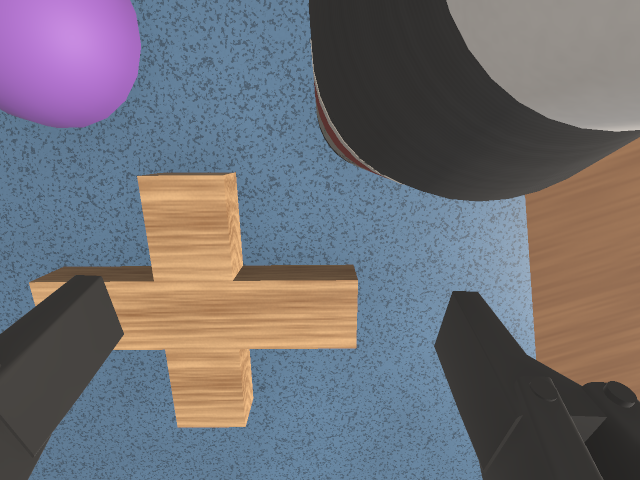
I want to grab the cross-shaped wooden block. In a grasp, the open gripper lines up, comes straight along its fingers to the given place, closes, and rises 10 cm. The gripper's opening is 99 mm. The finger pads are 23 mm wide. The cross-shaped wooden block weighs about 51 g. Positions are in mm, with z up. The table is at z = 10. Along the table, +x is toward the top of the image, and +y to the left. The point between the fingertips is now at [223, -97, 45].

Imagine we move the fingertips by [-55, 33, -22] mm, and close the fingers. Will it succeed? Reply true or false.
true

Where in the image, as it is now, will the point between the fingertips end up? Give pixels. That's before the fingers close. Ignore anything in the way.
[210, 406]
